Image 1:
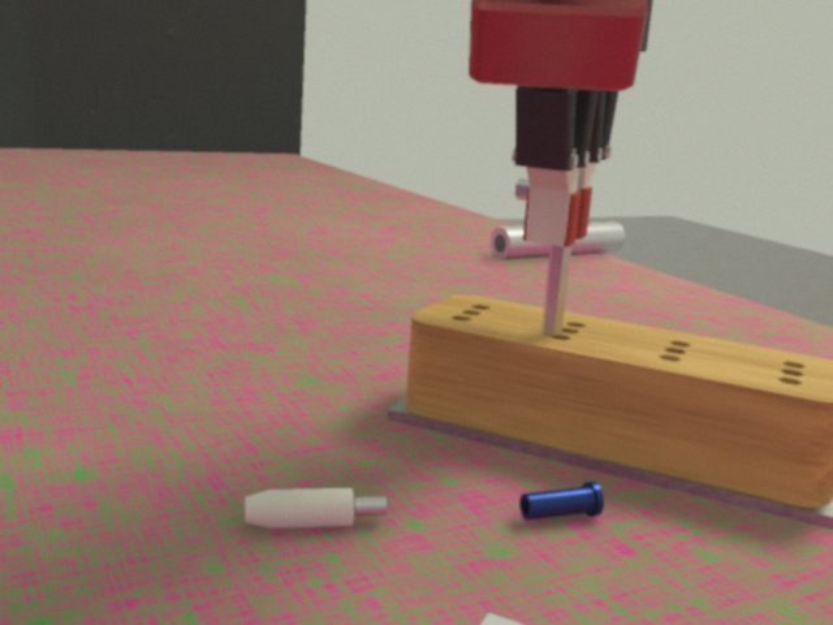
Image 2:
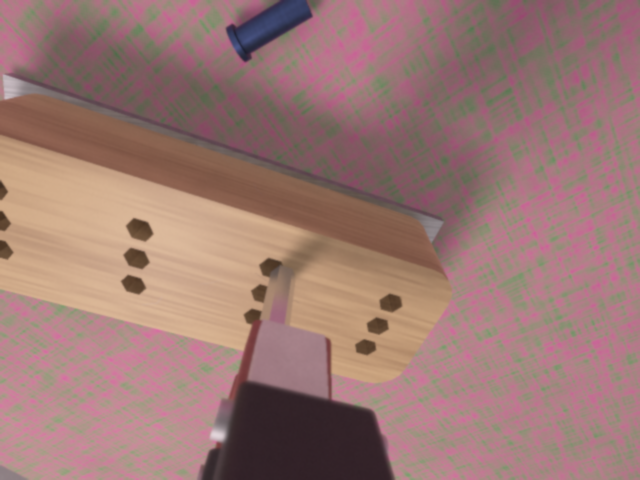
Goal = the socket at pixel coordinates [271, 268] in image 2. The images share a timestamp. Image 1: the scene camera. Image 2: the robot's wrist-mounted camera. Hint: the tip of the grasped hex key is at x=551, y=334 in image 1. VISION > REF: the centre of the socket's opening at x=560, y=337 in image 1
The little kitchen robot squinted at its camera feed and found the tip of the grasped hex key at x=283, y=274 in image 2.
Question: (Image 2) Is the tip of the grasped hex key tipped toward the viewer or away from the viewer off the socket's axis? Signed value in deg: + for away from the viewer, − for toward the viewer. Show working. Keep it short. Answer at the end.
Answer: Tip at x=283, y=274
20 mm back along its center line: x=275, y=319
If it were straight, that would be at x=275, y=319
The difference has a component of 0.7 px toward the viewer
At about 2.89 px/mm, that's 0.7 / 2.89 = 0.2 mm
Its rear end leans asin(0.2 / 20) = 1° that way, so its tip points away from the viewer
Answer: 1

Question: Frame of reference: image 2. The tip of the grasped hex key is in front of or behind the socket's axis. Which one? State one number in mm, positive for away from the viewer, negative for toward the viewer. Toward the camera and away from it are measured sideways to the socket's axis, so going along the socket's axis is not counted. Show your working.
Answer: Image 2: tip at x=283, y=274, socket at x=271, y=268
Image 1: tip at x=551, y=334, socket at x=560, y=337
Let g be the gap along the axis, d the offset away from image 2's camera, and s the offset to the right in image 2
s ≈ 3.9 mm
In image 2 it looks 1.1 mm out along the axis: 0.58 g + 0.81 d - 0.02 s = 1.1
In image 1 it looks 0.7 mm out along the axis: 0.96 g + 0.27 d + 0.04 s = 0.7
Solving: g = 0.2 mm, d = 1.3 mm
Answer: 1.3

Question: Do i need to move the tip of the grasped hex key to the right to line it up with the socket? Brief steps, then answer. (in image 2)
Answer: Tip at x=283, y=274, socket at x=271, y=268
Gap along the axis ≈ 0.2 mm
Pushed straight in, it lands at x=283, y=274
Its miss has a component of 12.7 px to the right
Scale that way ≈ 3.28 px/mm
Offset = 12.7 / 3.28 = 3.9 mm
Answer: no

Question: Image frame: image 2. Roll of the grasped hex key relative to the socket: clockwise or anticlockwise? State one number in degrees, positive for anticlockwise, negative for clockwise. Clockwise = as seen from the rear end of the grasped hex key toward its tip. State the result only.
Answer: 1
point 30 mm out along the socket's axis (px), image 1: x=570, y=257
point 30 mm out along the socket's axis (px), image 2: x=254, y=341
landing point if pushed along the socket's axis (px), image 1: x=551, y=334
